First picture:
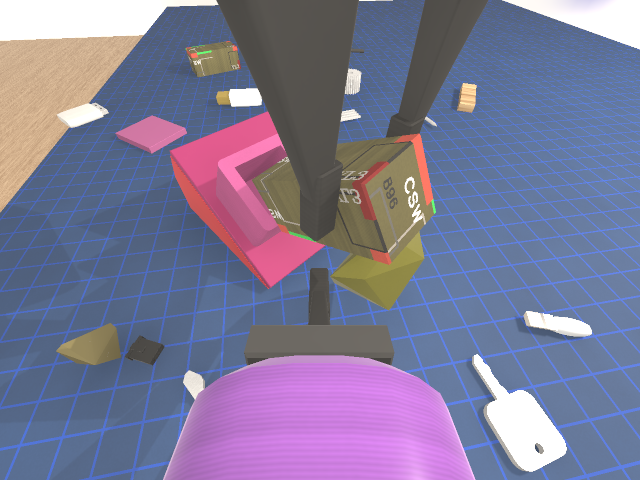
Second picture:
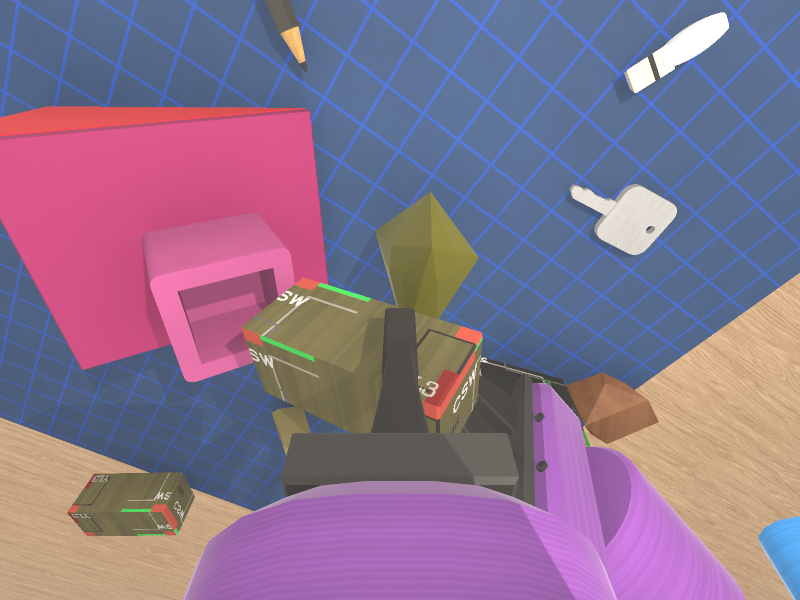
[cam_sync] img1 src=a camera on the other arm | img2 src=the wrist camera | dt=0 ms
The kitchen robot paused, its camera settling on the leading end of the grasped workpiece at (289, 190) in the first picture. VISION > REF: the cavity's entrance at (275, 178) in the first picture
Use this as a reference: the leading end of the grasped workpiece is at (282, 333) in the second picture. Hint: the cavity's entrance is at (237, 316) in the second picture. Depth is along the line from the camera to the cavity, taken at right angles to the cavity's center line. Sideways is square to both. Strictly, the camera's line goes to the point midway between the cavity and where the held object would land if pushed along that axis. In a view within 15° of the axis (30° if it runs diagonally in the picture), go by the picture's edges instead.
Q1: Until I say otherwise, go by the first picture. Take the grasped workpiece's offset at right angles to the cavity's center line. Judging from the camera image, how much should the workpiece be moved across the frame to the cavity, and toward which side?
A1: 9 mm toward the left

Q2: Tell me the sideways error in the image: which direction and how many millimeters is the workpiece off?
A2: Right, 9 mm

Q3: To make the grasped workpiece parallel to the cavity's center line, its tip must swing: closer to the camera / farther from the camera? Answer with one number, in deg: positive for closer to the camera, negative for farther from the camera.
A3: 13.4

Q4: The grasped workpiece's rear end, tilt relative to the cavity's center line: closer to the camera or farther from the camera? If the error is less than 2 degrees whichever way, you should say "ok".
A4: closer

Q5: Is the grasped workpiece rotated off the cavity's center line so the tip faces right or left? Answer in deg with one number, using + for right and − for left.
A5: -27.0

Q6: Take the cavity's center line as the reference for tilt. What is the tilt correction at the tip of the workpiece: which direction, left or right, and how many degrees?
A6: Right, 27.0°

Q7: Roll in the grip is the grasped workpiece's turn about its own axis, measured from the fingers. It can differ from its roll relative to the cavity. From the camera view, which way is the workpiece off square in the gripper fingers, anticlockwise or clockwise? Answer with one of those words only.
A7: anticlockwise

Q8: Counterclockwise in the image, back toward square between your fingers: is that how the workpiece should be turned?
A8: No

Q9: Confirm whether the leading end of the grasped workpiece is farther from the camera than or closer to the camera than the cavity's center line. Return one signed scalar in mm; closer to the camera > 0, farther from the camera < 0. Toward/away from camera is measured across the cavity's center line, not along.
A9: 9

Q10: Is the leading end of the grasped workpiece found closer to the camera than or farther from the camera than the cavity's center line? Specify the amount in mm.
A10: closer, 9 mm

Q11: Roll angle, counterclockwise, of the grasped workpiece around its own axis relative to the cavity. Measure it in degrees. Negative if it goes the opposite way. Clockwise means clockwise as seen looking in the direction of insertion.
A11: 5.4
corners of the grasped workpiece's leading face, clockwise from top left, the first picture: (252, 180), (297, 150), (318, 199), (281, 229)
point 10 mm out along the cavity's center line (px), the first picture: (279, 170)
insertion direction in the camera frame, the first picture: [-0.37, 0.24, 0.90]
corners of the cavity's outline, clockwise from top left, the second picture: (177, 291), (273, 267), (286, 337), (201, 364)
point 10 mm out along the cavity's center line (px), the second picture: (243, 331)
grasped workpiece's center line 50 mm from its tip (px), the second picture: (404, 381)
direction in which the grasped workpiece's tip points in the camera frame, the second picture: [-0.87, -0.26, 0.42]
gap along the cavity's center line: 13 mm
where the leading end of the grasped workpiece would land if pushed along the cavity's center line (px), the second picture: (272, 315)
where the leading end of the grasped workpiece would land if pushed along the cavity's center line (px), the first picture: (282, 200)

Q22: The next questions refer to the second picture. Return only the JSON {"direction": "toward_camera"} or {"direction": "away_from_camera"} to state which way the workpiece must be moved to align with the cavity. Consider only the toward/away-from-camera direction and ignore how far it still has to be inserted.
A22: {"direction": "toward_camera"}

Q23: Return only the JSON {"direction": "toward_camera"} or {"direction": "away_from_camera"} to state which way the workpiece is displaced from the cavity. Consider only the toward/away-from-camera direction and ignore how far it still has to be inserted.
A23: {"direction": "away_from_camera"}
